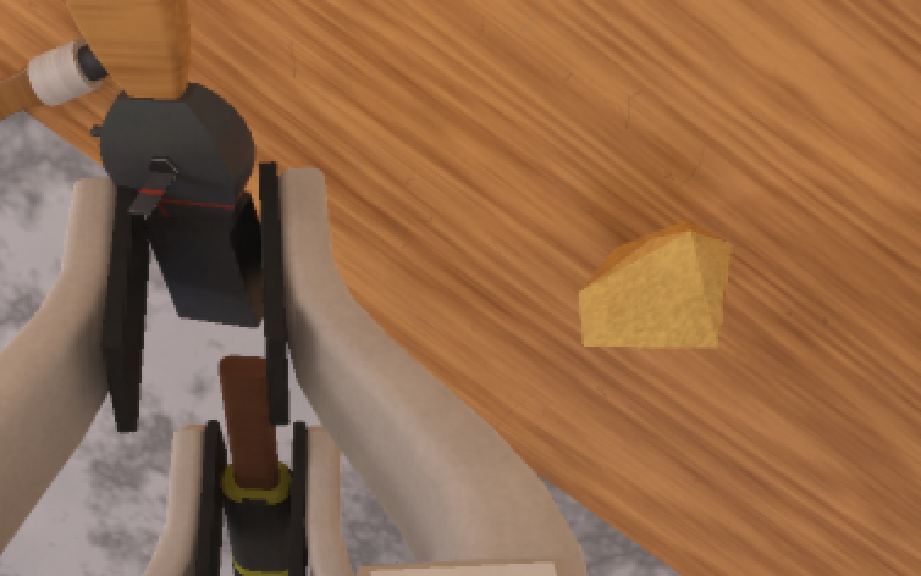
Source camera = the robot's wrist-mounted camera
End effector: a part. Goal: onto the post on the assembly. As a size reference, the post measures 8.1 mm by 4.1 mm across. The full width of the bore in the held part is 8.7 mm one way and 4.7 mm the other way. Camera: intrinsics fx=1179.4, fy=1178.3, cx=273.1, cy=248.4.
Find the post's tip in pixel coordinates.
(244, 366)

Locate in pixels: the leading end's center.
(228, 302)

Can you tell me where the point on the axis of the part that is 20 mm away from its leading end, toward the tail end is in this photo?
(191, 192)

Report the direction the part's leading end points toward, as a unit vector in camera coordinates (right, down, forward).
[0.21, 0.71, 0.67]

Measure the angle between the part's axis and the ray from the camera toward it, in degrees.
46 degrees

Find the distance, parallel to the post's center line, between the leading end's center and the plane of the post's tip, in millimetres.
23.5 mm

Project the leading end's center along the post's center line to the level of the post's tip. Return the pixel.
(240, 400)

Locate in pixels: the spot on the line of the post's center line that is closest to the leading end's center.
(232, 268)

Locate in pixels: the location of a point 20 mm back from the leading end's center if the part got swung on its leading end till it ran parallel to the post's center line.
(216, 200)

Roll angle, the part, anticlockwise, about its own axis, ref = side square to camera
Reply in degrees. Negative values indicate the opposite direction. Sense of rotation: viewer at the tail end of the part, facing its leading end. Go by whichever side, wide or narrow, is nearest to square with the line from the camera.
-36

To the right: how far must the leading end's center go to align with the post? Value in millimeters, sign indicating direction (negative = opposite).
+1.1

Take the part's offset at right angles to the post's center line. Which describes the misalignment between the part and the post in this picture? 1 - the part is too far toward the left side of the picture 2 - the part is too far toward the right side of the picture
1

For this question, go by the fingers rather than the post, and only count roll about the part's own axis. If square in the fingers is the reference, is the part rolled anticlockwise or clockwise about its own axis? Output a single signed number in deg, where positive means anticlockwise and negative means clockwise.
-23

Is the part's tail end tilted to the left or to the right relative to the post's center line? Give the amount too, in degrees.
left, 8 degrees

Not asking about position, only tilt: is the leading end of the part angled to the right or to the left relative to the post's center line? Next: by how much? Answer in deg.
right, 8 degrees

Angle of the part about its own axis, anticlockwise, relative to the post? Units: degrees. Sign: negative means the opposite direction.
-14

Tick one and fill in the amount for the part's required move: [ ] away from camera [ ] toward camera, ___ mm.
Away from camera, 6.0 mm

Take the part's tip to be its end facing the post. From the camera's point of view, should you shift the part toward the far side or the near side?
The far side

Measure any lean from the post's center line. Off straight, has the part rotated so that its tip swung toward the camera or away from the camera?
Toward the camera
